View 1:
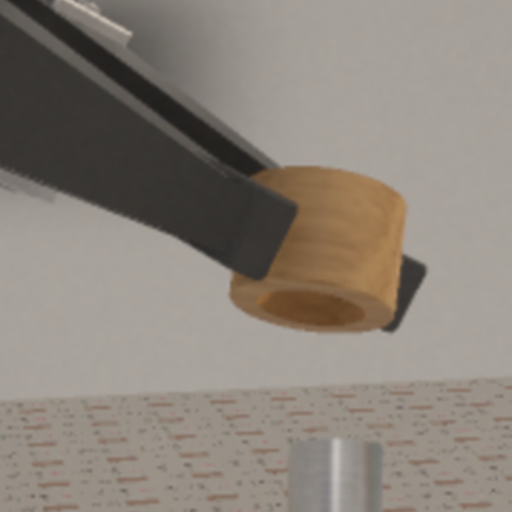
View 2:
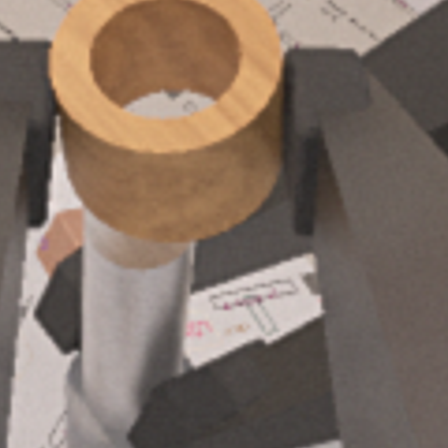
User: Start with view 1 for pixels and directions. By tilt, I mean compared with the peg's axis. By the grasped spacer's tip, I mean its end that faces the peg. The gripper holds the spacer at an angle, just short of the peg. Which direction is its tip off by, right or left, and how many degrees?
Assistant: Left, 6 degrees

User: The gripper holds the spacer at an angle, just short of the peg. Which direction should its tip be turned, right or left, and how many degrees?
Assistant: Right, 6 degrees

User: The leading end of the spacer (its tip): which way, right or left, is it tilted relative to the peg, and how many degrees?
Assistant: Left, 6°

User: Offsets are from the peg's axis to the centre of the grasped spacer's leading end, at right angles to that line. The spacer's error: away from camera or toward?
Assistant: Toward the camera.

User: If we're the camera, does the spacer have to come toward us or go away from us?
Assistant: away from us

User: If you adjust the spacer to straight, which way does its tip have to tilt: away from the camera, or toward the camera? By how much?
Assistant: Away from the camera, 2 degrees

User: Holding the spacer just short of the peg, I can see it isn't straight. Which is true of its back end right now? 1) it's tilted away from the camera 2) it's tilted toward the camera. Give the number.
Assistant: 1

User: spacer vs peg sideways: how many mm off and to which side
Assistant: 3.3 mm, left

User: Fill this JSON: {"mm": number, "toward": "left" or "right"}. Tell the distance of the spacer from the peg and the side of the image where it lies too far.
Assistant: {"mm": 3.3, "toward": "left"}

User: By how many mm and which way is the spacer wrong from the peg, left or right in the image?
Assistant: 3.3 mm left
